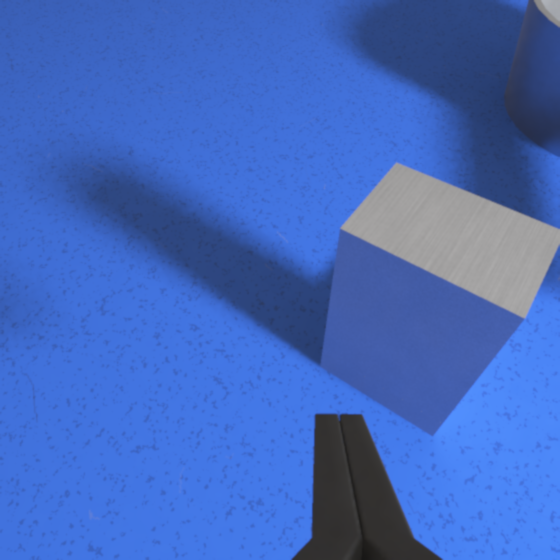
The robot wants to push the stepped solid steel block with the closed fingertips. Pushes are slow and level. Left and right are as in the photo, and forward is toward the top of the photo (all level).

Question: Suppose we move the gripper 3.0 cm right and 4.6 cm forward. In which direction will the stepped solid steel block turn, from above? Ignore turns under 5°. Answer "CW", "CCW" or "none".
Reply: none

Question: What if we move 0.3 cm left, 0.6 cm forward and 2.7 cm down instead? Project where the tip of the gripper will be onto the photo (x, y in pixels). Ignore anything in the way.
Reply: (312, 451)

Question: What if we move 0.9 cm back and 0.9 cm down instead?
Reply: (336, 503)

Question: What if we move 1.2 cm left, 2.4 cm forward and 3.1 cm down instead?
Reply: (277, 387)
